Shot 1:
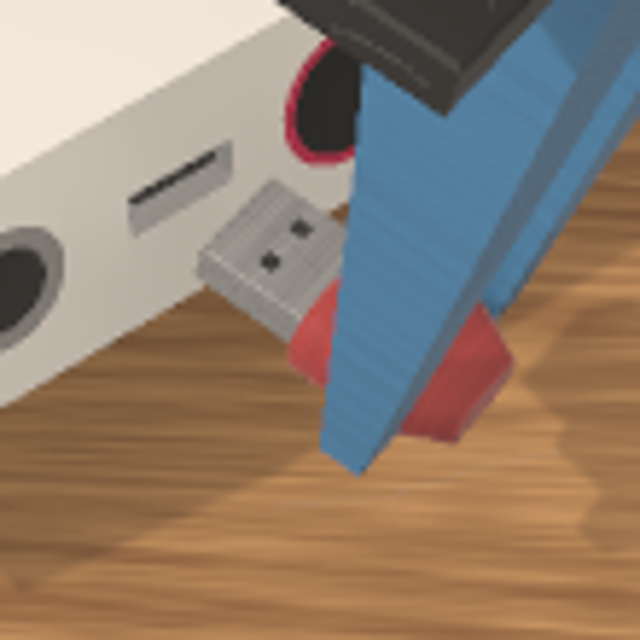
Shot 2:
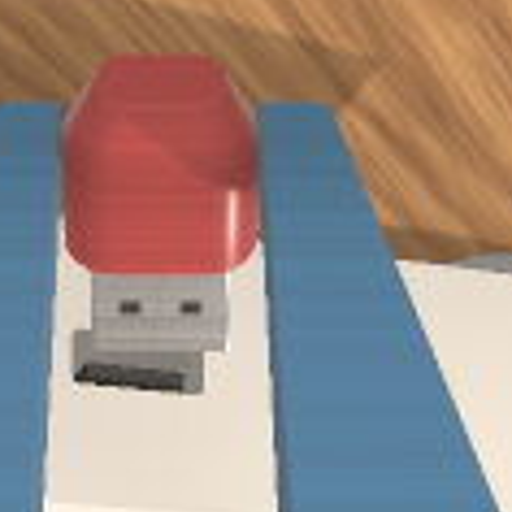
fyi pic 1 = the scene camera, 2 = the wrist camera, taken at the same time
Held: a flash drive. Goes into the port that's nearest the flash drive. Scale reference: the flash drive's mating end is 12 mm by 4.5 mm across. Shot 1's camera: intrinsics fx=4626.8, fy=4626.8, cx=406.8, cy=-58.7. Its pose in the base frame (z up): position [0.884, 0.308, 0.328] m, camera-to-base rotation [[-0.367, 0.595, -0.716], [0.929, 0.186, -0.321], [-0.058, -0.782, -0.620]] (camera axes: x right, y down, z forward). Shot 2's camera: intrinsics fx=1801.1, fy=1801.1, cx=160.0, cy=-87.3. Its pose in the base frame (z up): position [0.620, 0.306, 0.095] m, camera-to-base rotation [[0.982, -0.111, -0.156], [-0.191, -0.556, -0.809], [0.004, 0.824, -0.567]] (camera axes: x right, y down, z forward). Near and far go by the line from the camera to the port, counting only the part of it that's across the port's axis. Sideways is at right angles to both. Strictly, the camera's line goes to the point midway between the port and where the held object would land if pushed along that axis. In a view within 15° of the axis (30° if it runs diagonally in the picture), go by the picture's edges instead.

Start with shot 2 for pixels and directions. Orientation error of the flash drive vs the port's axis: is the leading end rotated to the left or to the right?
Right
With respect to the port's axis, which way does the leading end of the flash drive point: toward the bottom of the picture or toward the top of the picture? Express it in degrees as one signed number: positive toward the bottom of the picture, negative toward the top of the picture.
20
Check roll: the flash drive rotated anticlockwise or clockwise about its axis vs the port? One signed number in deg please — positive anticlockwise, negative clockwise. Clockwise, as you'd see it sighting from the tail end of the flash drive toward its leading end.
-3
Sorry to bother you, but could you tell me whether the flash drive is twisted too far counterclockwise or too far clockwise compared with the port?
Clockwise
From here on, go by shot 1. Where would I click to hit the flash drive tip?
x=232, y=225
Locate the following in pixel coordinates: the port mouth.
x=181, y=188
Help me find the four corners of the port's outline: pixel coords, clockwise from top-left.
x=126, y=199, x=231, y=138, x=235, y=179, x=131, y=239
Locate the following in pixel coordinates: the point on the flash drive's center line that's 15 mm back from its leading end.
x=359, y=314
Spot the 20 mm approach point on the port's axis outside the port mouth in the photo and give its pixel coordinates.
x=311, y=291
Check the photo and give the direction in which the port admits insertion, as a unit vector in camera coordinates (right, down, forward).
[-0.64, -0.45, 0.62]
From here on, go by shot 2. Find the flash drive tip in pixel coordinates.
x=160, y=333
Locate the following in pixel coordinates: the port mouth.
x=138, y=362
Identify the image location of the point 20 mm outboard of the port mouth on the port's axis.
x=208, y=279
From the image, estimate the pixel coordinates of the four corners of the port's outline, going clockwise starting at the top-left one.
x=72, y=327, x=203, y=342, x=204, y=396, x=71, y=382
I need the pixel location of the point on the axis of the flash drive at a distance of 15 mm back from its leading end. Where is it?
x=160, y=211
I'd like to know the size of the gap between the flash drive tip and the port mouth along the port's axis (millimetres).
7.6
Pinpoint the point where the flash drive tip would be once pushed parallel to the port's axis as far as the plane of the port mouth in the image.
x=135, y=362
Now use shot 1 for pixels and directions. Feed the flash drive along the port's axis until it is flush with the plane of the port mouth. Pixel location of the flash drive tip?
x=183, y=186
